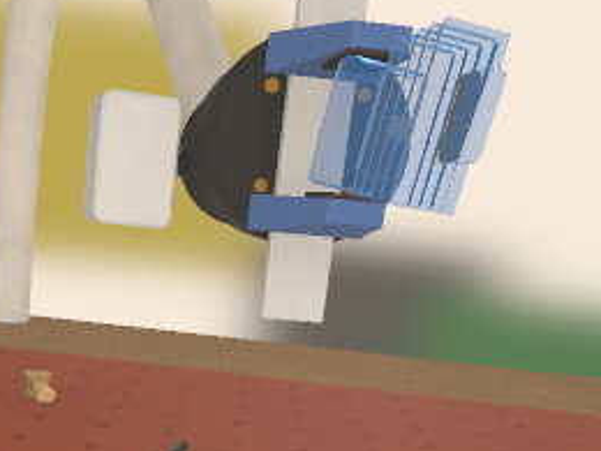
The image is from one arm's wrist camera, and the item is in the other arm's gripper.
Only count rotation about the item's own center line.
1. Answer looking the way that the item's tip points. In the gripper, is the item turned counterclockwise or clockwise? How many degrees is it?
counterclockwise, 8°
